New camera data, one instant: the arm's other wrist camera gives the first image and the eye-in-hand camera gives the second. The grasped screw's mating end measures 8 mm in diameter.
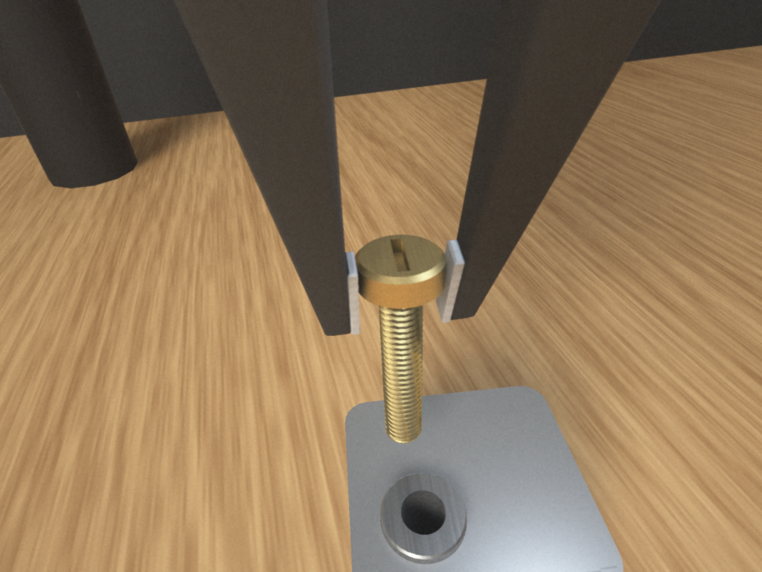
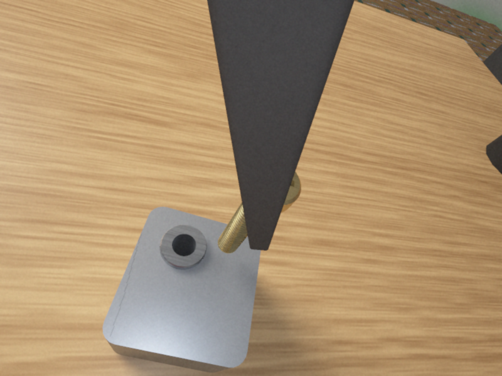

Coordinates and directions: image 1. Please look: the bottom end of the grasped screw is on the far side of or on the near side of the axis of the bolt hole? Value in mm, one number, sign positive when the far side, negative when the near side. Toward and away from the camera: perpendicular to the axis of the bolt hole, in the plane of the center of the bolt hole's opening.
14.6
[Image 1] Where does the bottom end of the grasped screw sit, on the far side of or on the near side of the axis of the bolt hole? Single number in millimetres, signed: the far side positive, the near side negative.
14.6
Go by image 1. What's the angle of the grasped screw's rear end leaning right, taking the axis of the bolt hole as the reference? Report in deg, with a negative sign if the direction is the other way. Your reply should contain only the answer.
0
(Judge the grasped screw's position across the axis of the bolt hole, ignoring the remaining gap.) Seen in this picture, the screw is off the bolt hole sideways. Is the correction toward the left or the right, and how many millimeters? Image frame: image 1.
Toward the right, 4.3 mm
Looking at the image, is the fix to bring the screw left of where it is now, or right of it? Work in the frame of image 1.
The fix is to bring it right.
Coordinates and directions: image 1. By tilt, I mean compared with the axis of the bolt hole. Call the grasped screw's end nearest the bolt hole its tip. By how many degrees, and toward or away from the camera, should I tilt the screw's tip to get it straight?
3 degrees, away from the camera.
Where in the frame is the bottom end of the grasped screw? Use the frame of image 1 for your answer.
(403, 428)
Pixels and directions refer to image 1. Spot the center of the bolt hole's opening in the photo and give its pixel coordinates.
(423, 511)
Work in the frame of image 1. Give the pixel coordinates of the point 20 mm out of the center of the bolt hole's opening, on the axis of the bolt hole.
(425, 454)
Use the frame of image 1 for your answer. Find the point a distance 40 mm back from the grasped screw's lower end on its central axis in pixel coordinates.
(400, 275)
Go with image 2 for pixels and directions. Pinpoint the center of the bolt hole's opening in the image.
(184, 244)
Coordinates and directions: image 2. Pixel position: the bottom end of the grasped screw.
(227, 243)
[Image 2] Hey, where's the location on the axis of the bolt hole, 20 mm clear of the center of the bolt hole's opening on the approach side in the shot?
(191, 220)
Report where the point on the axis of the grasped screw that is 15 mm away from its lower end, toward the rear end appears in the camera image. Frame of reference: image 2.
(240, 226)
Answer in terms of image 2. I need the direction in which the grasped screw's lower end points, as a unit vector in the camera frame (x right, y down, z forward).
[-0.34, 0.53, 0.77]
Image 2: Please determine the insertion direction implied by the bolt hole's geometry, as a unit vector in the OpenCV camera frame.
[-0.29, 0.55, 0.78]
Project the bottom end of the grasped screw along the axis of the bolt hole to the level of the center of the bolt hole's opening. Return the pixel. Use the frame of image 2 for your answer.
(223, 250)
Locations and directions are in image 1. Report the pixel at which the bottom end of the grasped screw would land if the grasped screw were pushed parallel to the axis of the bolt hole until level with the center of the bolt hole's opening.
(403, 446)
